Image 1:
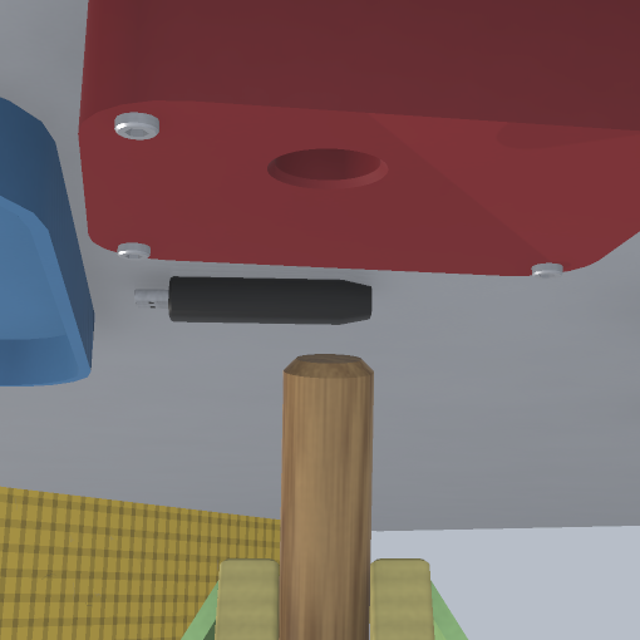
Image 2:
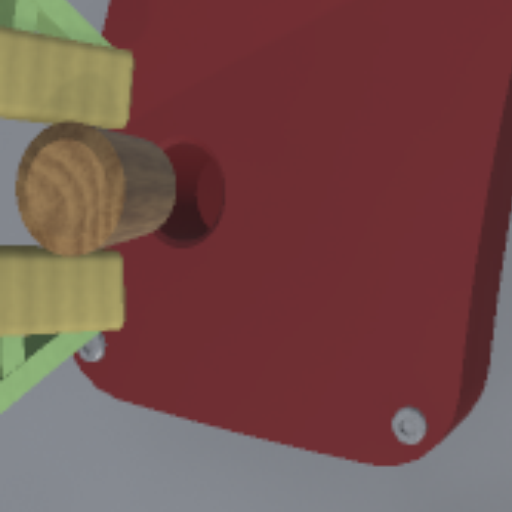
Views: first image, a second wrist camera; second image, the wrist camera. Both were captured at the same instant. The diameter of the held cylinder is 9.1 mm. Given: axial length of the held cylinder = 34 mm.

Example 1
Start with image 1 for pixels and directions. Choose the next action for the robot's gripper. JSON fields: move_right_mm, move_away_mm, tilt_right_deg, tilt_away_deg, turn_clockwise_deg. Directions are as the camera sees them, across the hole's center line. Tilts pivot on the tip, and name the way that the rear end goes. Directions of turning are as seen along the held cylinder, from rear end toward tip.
{"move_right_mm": -0.3, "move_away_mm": -3.8, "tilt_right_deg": 1, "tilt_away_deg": -19, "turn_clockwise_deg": 0}
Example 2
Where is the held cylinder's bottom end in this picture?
[328, 358]
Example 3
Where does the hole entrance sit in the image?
[327, 169]
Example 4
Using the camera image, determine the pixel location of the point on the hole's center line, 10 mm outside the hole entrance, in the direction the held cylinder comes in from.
[327, 264]
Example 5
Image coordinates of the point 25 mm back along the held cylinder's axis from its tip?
[324, 607]
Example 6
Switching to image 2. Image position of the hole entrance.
[181, 191]
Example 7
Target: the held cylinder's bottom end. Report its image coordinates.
[136, 187]
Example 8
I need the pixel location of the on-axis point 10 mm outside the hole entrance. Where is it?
[143, 189]
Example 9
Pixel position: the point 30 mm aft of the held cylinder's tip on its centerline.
[76, 188]
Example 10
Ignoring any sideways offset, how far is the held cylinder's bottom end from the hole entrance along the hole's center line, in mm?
18.7 mm
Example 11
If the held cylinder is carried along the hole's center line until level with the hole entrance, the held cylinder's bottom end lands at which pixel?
[208, 191]
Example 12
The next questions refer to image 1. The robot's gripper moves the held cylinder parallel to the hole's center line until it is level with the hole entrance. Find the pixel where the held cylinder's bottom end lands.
[330, 182]
